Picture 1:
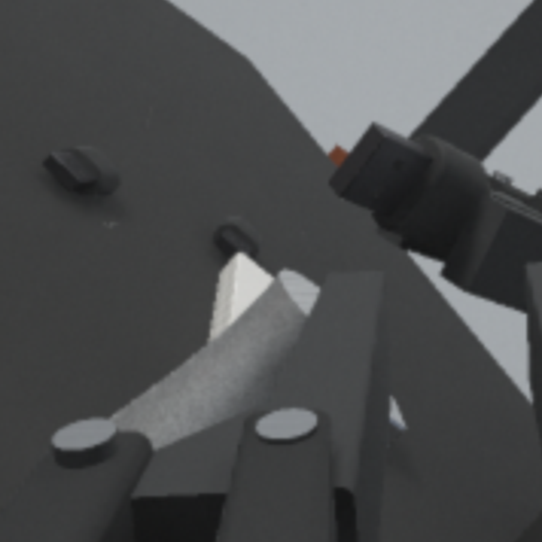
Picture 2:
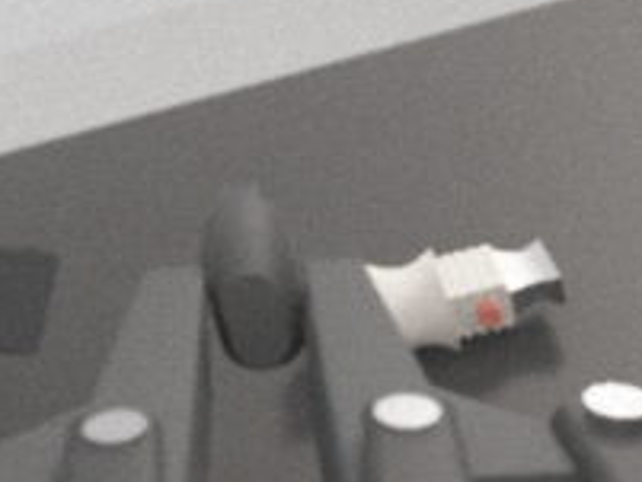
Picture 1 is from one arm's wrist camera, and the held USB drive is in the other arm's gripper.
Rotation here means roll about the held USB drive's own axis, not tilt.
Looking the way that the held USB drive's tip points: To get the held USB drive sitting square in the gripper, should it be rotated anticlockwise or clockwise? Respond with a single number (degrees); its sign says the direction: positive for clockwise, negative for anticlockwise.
13.0
